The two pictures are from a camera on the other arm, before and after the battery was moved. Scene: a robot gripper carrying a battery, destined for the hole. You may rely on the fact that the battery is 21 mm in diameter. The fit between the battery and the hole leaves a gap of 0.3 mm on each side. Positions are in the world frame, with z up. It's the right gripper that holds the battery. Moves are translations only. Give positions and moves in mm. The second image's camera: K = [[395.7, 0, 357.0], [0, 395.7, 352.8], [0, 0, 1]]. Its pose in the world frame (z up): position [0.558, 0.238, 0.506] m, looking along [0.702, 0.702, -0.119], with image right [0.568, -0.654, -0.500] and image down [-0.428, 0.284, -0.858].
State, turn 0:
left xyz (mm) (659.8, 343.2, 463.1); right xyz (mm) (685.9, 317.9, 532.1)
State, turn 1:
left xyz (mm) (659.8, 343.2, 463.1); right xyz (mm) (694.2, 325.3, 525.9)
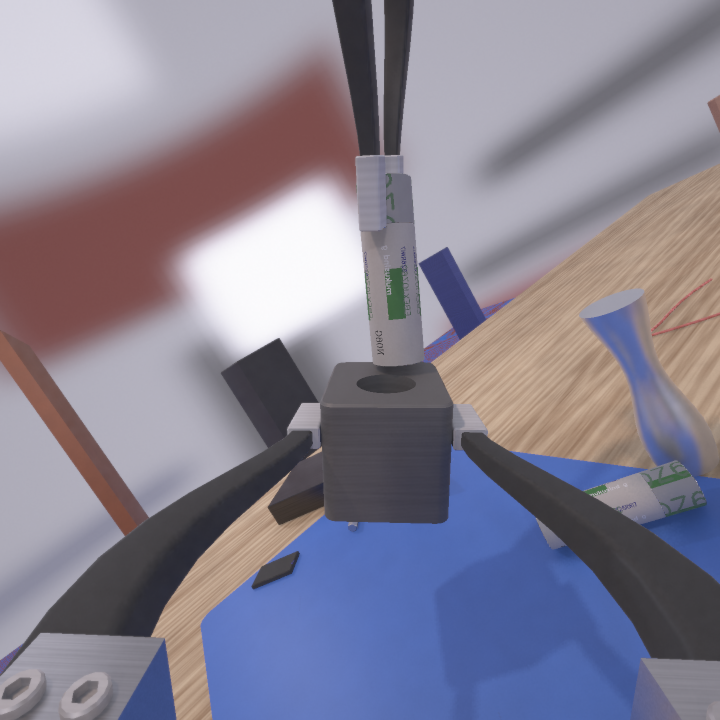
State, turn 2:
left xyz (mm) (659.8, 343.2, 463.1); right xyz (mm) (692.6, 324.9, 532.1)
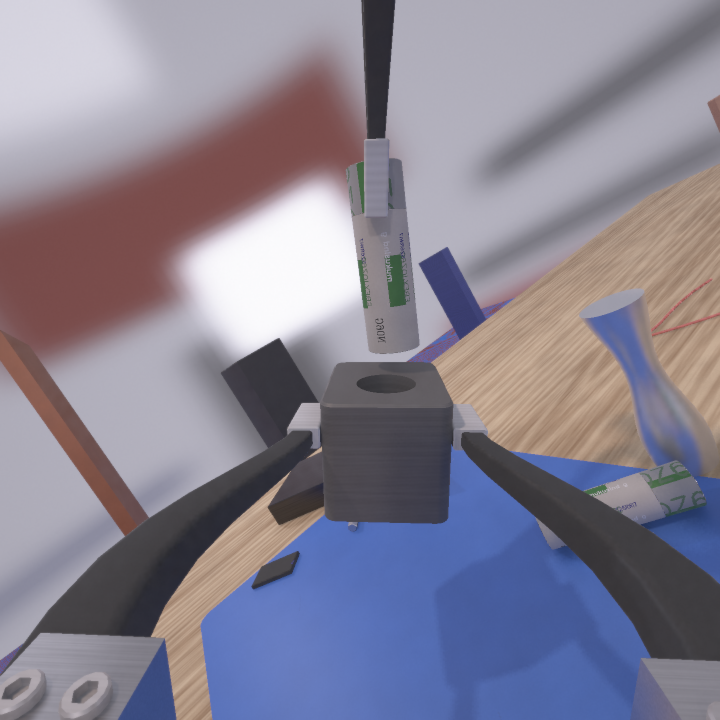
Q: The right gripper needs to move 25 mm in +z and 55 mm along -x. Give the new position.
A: (637.6, 324.9, 557.1)
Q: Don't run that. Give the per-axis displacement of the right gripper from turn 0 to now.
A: (6.7, 7.0, 0.0)
